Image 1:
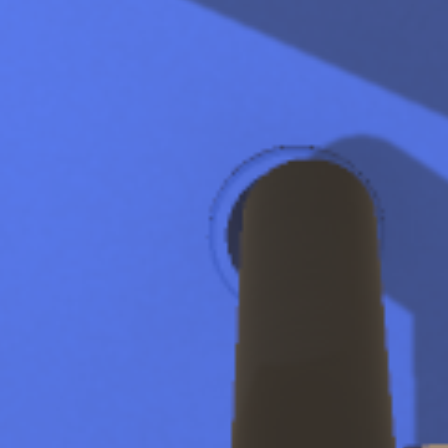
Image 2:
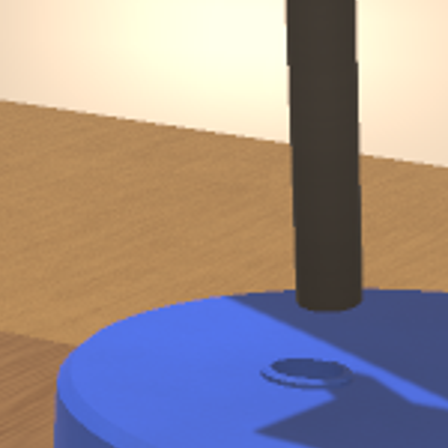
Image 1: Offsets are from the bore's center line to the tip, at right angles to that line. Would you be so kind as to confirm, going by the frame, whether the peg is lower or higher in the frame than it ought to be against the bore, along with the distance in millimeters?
Higher, 2.8 mm
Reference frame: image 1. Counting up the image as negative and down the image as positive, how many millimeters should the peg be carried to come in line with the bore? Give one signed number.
+2.8 mm
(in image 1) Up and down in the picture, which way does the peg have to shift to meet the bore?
Down
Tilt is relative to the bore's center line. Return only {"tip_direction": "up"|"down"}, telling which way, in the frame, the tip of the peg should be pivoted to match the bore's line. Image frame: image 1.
{"tip_direction": "down"}
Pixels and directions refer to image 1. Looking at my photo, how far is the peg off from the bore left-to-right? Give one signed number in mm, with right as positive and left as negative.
+0.8 mm
